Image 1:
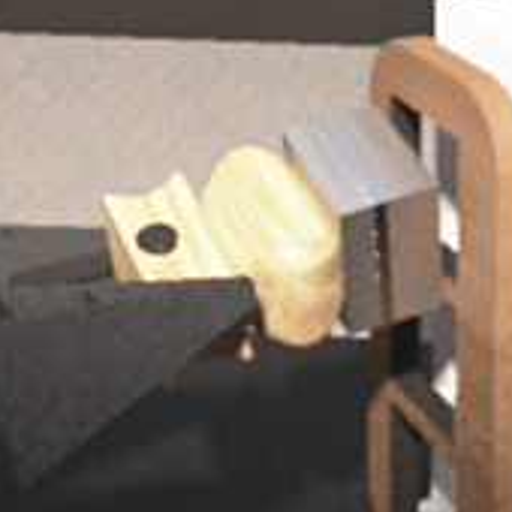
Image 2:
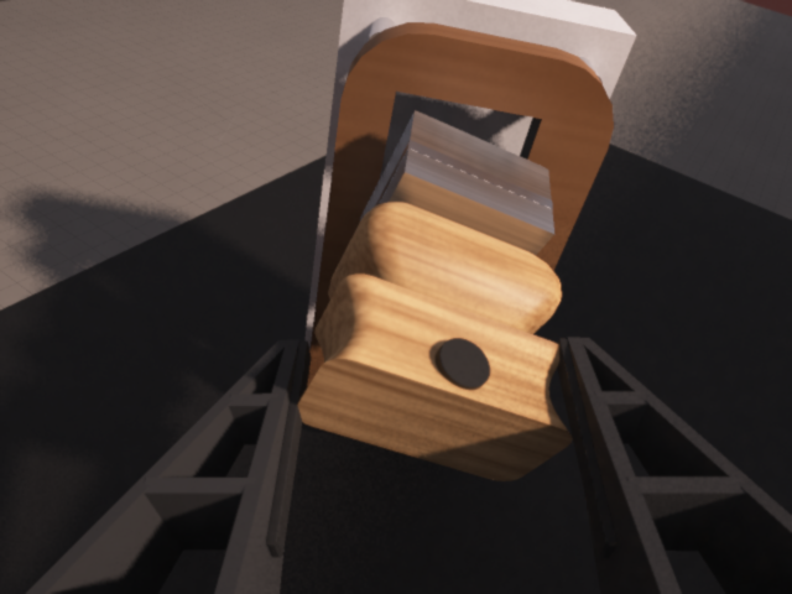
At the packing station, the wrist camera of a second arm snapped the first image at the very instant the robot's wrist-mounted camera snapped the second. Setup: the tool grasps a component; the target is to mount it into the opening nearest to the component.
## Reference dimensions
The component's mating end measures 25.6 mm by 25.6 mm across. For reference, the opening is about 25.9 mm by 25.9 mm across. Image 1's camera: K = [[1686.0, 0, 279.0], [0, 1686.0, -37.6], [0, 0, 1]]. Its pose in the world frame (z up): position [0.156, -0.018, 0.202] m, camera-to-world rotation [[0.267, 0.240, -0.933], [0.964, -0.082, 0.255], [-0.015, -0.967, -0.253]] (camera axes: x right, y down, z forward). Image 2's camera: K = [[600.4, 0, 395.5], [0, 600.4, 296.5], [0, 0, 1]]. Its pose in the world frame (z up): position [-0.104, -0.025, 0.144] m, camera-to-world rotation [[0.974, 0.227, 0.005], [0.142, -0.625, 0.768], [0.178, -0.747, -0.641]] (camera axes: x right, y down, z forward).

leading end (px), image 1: (411, 202)
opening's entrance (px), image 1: (422, 185)
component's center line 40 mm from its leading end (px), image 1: (191, 271)
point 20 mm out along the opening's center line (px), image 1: (315, 204)
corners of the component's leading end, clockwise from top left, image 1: (378, 107), (439, 185), (444, 299), (386, 217)
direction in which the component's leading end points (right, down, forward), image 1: [0.93, -0.25, 0.27]
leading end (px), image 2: (449, 189)
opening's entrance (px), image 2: (452, 171)
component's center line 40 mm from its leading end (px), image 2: (436, 366)
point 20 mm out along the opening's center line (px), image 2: (456, 232)
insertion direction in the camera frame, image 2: [0.03, -0.65, 0.76]
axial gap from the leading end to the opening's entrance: 2.2 mm
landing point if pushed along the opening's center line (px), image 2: (449, 183)
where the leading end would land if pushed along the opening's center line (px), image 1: (422, 200)

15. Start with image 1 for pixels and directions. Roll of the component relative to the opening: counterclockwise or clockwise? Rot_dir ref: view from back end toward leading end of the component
clockwise

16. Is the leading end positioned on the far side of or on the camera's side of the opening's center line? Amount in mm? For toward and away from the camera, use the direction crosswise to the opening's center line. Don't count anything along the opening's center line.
far side, 1.0 mm

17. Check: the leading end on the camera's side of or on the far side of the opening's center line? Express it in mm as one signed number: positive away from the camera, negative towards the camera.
+1.0

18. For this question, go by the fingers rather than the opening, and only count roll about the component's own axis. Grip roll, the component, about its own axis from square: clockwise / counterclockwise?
clockwise

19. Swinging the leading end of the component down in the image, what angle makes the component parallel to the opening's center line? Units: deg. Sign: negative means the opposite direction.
+7

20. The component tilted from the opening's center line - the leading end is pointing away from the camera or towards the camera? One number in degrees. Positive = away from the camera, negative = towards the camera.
-6

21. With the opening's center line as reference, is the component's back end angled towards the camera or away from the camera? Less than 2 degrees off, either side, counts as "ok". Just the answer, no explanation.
away

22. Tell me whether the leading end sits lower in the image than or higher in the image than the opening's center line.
lower

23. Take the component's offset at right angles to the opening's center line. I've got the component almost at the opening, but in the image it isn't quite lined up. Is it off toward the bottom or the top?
bottom

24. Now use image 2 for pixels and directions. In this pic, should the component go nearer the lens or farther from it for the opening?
Nearer

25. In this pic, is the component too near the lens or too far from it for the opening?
Too far
